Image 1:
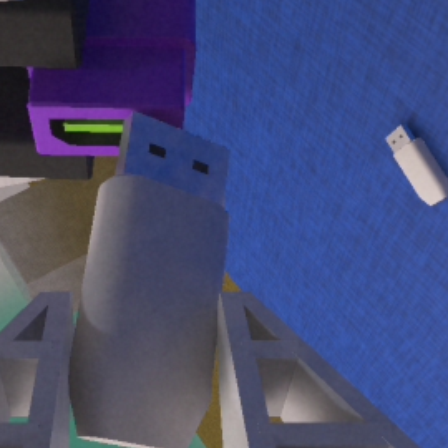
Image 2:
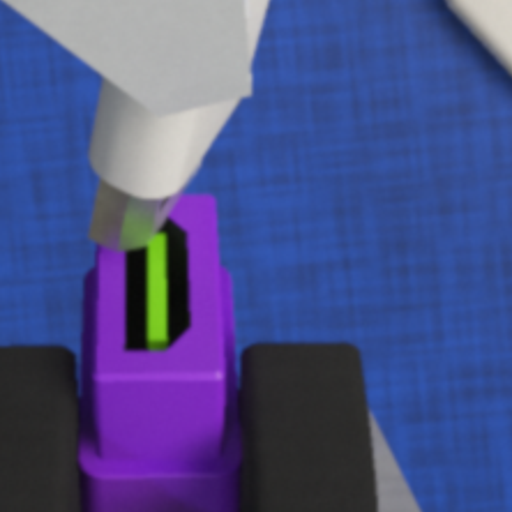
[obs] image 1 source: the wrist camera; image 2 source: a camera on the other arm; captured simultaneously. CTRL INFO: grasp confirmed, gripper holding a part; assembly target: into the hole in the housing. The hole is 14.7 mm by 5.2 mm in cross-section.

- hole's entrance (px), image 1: [107, 133]
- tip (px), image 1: [174, 136]
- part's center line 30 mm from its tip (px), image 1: [142, 364]
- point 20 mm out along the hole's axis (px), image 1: [98, 268]
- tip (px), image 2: [150, 195]
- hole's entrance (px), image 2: [157, 278]
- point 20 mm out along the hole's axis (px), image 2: [154, 88]
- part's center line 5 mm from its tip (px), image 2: [159, 156]
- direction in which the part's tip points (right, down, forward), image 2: [-0.14, 0.72, 0.67]
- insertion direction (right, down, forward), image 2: [0.02, 0.80, 0.60]
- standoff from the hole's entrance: 1 mm
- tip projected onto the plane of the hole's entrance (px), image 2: [150, 200]
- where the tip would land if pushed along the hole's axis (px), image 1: [174, 132]
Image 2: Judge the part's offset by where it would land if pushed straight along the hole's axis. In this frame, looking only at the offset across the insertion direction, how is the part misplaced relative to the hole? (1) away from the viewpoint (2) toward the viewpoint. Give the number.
1
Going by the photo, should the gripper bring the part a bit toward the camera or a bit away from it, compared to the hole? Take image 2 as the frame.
A bit toward the camera, 9 mm.
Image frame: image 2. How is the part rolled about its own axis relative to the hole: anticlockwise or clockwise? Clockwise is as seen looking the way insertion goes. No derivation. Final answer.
clockwise
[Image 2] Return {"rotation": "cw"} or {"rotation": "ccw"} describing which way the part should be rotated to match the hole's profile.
{"rotation": "ccw"}
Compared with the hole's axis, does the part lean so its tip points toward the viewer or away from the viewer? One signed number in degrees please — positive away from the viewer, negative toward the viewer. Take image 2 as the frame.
6.4
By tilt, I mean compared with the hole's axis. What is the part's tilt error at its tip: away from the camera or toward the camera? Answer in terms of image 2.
The tip is off by 6.4° away from the camera.
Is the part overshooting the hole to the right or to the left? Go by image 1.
right
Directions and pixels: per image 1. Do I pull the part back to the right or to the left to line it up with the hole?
left
